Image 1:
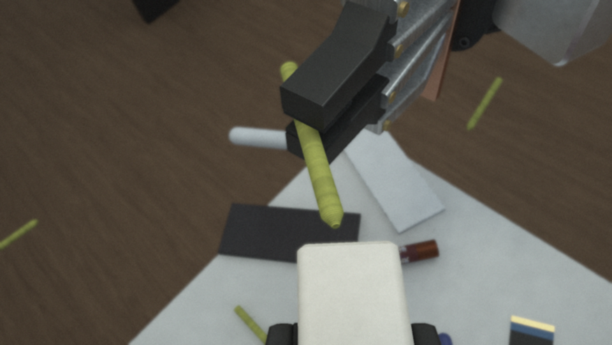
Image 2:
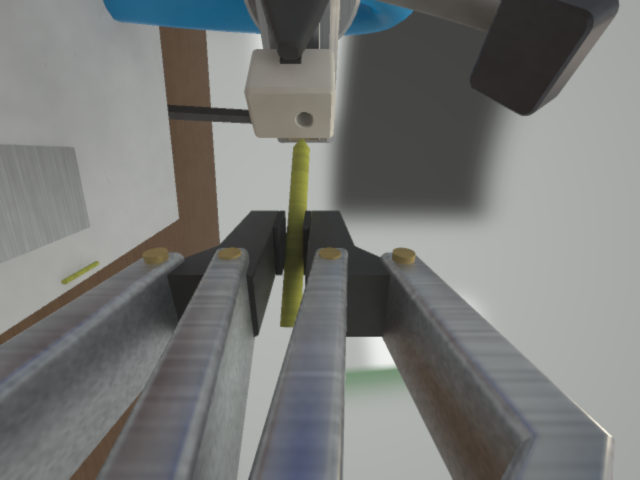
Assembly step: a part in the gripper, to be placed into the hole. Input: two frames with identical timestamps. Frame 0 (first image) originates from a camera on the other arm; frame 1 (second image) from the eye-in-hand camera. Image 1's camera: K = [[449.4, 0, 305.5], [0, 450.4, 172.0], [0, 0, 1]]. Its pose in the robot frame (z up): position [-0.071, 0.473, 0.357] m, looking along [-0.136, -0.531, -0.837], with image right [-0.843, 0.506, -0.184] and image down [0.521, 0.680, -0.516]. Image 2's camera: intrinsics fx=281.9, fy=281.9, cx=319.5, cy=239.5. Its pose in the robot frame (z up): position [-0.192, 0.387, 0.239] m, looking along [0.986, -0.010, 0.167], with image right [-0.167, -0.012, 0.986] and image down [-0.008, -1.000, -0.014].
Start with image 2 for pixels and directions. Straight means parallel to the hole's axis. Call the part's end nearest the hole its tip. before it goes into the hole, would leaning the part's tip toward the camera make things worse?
yes
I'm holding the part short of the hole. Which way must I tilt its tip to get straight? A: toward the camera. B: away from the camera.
B
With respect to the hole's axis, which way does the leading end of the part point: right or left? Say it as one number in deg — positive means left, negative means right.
-1
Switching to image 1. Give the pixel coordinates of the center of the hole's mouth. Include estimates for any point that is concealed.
(340, 262)
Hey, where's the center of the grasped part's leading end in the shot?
(335, 226)
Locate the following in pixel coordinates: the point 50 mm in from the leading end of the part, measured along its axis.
(298, 101)
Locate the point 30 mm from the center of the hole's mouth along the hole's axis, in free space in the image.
(333, 166)
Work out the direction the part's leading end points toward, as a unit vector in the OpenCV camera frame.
[0.21, 0.75, -0.63]
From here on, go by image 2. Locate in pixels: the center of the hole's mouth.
(304, 120)
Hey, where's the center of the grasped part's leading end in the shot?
(302, 140)
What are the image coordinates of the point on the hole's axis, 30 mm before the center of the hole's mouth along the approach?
(302, 179)
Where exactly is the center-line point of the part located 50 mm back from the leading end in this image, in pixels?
(293, 271)
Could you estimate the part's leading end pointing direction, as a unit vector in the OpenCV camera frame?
[0.03, -0.95, 0.31]
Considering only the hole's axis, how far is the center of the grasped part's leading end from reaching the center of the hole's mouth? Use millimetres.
10.7 mm
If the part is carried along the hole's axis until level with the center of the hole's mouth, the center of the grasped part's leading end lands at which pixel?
(302, 121)
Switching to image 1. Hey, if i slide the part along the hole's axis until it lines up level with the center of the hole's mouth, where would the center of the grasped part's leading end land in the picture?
(338, 264)
